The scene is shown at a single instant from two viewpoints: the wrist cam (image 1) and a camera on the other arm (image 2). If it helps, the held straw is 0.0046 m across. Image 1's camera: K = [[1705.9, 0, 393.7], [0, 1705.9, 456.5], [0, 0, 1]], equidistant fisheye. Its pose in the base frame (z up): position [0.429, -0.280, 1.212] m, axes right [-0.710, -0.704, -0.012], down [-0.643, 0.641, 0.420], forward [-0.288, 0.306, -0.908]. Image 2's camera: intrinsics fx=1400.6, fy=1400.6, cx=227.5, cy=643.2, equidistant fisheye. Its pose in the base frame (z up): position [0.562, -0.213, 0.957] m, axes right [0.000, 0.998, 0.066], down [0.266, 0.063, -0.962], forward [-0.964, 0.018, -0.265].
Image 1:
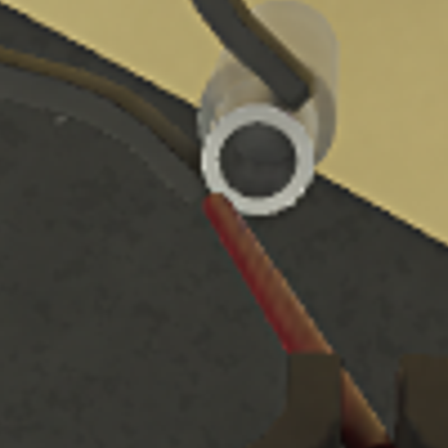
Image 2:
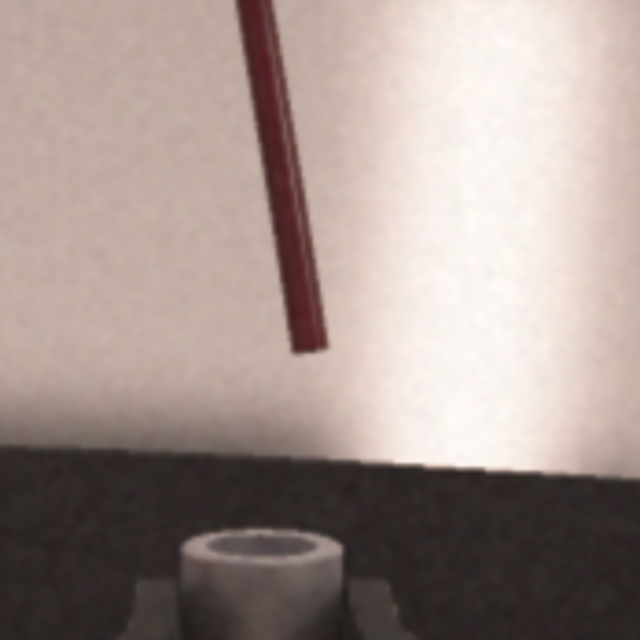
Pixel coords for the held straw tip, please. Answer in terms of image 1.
(217, 206)
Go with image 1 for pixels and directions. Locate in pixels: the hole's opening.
(257, 160)
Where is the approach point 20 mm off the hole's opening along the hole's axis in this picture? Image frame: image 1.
(252, 185)
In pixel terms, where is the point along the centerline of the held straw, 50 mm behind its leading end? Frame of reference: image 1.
(267, 285)
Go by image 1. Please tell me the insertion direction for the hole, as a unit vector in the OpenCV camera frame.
[-0.03, -0.37, 0.93]
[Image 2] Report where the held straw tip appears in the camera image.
(310, 351)
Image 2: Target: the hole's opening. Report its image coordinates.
(262, 545)
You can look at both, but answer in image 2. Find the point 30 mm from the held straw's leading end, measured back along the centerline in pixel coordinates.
(271, 108)
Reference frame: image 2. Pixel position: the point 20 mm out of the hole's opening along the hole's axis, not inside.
(263, 382)
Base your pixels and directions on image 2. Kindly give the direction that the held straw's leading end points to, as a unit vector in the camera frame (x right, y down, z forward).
[0.15, 0.98, 0.13]
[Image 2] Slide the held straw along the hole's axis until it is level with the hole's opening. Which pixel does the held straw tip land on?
(308, 549)
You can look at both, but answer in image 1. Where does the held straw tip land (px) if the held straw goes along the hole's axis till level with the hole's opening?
(226, 174)
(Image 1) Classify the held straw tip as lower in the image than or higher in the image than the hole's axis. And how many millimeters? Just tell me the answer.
lower, 2.4 mm
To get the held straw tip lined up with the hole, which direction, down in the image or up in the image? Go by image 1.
up
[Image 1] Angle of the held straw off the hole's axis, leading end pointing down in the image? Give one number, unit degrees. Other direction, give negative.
0.6
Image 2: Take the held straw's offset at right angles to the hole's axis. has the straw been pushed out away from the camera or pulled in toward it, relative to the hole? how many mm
pulled in toward the camera, 2.0 mm
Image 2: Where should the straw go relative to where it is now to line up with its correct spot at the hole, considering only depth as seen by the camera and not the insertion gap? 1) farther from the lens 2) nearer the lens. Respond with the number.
1
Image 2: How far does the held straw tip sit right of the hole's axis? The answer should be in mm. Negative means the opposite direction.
5.6
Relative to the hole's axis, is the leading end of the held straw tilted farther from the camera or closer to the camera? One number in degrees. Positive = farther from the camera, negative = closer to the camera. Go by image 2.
-7.6
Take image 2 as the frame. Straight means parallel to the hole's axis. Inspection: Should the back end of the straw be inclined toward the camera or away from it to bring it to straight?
The back end should be inclined 7.6° toward the camera.
